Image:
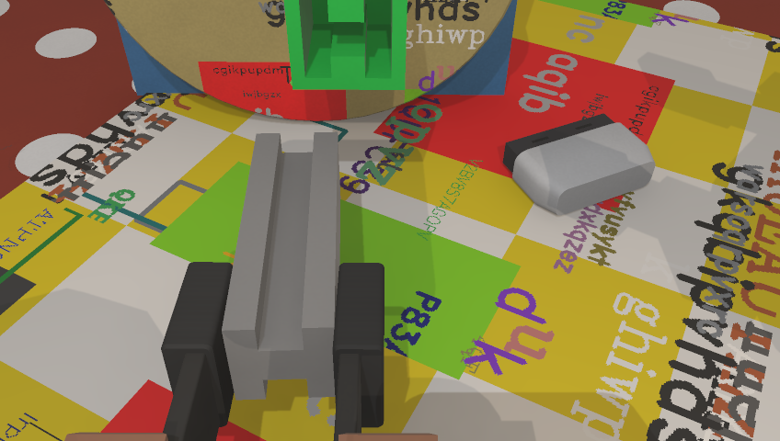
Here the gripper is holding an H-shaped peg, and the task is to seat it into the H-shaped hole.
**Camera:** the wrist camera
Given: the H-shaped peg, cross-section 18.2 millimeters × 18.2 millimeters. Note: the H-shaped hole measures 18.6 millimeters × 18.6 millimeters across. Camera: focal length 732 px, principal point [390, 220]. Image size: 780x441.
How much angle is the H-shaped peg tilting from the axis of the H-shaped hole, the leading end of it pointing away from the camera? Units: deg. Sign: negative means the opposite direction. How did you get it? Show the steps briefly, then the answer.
If it were straight, the H-shaped peg would be seen about 40° from end-on
It's seen about 35° from end-on
Its back end leans 40 - 35 = 5° closer to the camera, so its leading end points farther from the camera
Final answer: +5
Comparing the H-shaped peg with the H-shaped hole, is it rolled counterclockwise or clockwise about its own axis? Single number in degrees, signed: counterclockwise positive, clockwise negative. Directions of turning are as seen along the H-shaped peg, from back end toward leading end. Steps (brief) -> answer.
Across its leading end, its midline runs from [260, 166] to [339, 165]
Matched to the H-shaped hole, that would run from [260, 166] to [339, 165]
So it's rolled about 0°
Final answer: 0
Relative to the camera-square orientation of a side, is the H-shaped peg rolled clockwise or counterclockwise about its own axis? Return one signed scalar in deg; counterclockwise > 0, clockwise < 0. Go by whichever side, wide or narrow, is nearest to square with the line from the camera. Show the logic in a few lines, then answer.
Across its leading end, its midline runs from [260, 166] to [339, 165]
Square to the camera, that would run from [260, 162] to [339, 169]
So it's rolled about 8° counterclockwise
Final answer: +8
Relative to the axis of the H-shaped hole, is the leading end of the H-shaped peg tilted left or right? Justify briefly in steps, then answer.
Leading end at [299, 166]
50 mm back along its center line: [286, 325]
If it were straight, that would be at [276, 340]
The difference has a component of 8.6 px right
At about 5.56 px/mm, that's 8.6 / 5.56 = 1.5 mm
Its back end leans asin(1.5 / 50) = 2° that way, so its leading end points left
Final answer: Left
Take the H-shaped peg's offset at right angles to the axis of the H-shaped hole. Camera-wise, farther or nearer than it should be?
Farther
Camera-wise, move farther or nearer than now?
Nearer
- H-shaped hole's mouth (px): [347, 39]
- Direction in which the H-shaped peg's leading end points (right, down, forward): [-0.05, -0.63, 0.77]
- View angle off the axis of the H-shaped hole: 30°
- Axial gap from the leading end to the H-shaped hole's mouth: 3.4 mm
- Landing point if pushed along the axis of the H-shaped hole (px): [301, 156]
